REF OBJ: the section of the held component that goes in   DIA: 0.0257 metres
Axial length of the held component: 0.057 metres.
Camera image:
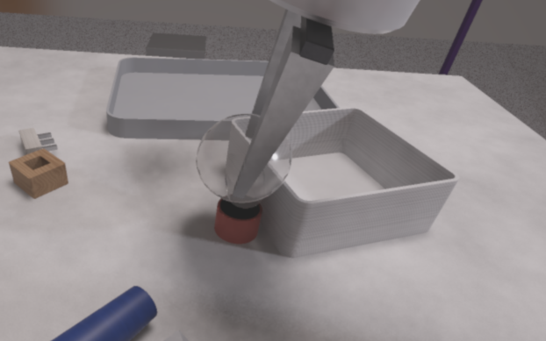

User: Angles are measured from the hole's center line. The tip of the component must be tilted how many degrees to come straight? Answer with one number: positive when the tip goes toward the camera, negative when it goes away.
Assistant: +19°
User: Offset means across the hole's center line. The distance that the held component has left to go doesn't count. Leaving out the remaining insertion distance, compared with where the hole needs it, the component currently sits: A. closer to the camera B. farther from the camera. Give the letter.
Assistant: B
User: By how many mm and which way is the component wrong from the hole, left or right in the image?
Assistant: 2.7 mm right
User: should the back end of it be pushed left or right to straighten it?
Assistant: right
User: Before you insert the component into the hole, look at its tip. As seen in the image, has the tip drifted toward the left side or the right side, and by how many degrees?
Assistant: The right side, 9 degrees
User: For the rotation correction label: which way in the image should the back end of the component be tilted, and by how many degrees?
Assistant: Right, 9°
